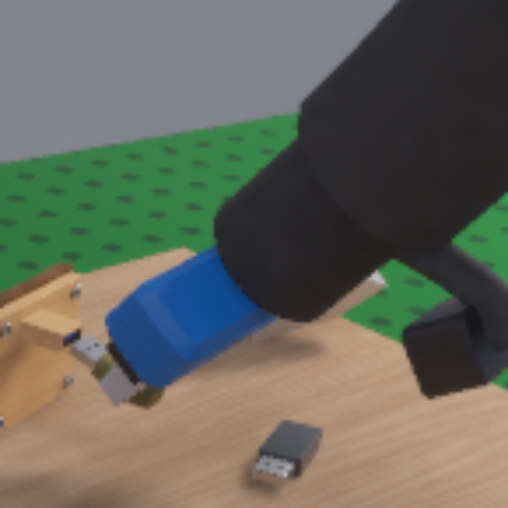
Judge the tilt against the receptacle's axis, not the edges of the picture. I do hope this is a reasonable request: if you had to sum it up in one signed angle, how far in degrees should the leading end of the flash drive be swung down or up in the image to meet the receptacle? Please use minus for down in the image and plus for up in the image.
-17°

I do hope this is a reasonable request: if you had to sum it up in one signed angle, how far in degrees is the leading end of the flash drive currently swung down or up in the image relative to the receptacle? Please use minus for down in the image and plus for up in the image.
+17°

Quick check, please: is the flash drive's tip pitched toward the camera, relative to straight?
Yes
